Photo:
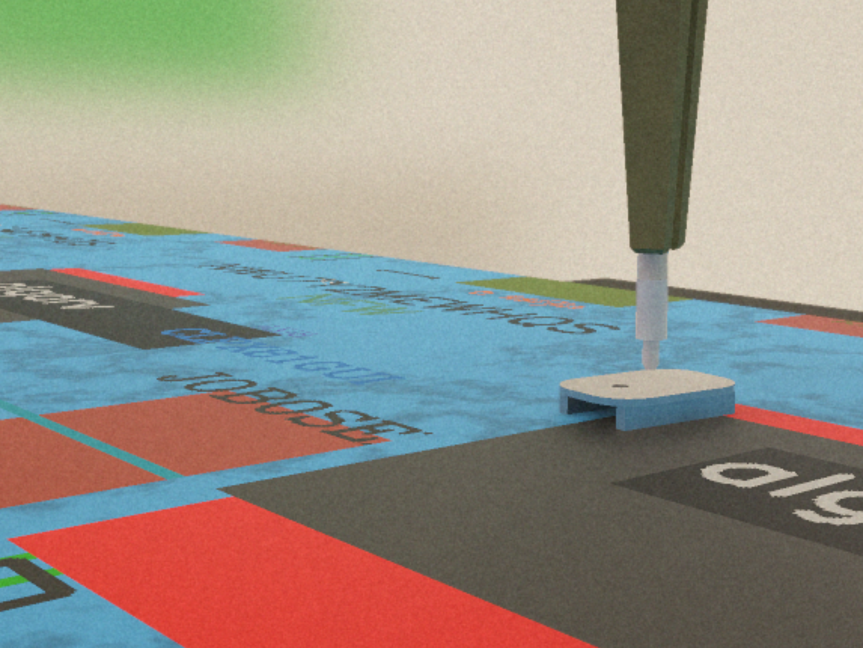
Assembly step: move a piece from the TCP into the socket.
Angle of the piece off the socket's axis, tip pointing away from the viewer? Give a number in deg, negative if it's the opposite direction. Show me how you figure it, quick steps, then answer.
If it were straight, the piece would be seen about 80° from end-on
It's seen about 80° from end-on
Its top leans 80 - 80 = 0°
Answer: 0
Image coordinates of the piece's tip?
[650, 369]
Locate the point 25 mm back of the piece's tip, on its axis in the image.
[652, 262]
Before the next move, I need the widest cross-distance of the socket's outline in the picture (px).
18 px
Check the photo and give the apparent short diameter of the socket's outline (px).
3 px
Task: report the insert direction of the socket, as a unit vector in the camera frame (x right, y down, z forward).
[-0.01, 1.00, 0.06]
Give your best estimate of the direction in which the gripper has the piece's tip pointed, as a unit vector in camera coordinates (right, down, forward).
[-0.01, 1.00, 0.06]
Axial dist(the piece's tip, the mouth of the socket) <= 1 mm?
No
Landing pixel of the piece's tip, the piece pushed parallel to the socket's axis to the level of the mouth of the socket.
[650, 388]
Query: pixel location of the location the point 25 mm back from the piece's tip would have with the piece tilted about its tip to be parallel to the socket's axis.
[652, 262]
